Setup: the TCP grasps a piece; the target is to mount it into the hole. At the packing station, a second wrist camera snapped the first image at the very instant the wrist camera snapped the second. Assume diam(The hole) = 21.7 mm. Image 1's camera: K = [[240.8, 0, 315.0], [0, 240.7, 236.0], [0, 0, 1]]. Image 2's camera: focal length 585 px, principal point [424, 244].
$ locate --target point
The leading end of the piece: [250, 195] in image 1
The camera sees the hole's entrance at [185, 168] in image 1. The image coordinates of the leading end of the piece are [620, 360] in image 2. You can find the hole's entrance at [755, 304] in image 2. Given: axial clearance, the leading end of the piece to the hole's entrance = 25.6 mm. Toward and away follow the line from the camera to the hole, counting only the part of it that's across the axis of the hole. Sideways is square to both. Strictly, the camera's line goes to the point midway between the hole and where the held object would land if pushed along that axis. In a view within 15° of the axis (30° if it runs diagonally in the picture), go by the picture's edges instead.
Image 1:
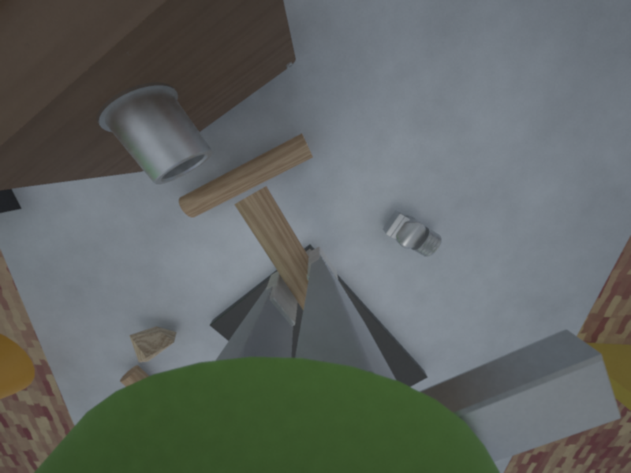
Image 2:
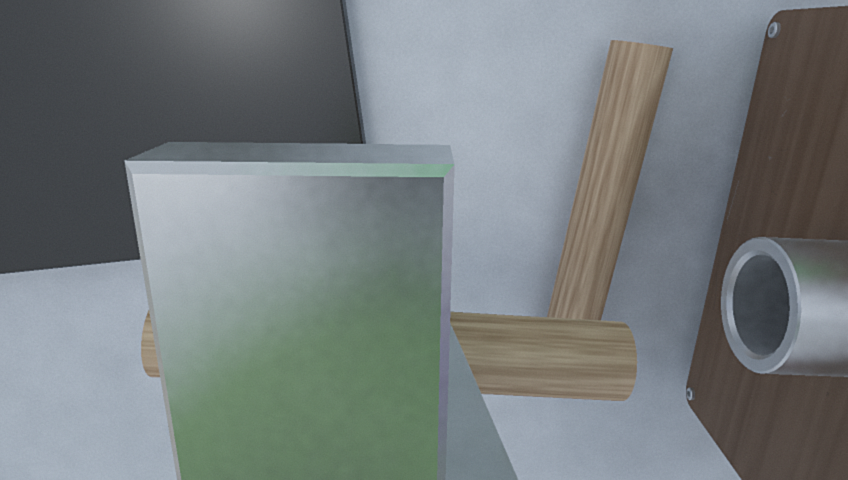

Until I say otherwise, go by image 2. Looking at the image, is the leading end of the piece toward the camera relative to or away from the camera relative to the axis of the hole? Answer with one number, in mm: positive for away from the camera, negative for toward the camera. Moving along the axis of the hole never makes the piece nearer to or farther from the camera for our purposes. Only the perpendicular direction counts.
10.9
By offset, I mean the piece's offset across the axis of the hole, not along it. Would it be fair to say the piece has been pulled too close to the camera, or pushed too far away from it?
pushed
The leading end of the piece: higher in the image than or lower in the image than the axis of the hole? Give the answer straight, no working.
lower
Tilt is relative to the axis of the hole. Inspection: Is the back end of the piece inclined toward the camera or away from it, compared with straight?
The back end is inclined 3° toward the camera.
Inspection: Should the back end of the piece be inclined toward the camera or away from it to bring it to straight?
The back end should be inclined 3° away from the camera.
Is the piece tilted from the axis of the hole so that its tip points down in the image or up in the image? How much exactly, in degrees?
down, 1°
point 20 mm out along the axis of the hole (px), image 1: [213, 204]
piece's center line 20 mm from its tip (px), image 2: [535, 356]
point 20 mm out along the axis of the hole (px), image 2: [663, 300]
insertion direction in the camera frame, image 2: [1.00, 0.04, 0.01]
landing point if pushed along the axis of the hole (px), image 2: [730, 365]
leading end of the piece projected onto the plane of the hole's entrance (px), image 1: [217, 147]
